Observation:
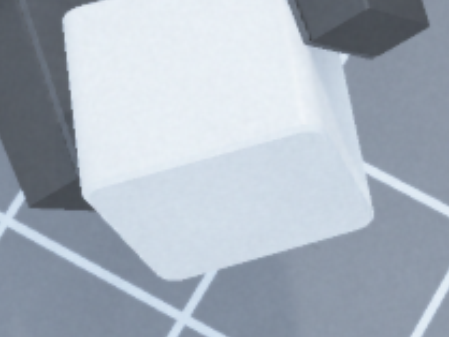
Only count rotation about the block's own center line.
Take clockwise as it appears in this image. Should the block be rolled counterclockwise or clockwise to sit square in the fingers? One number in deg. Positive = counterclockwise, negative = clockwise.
+24
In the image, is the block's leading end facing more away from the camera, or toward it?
toward
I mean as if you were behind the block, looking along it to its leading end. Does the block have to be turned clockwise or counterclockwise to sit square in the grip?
clockwise
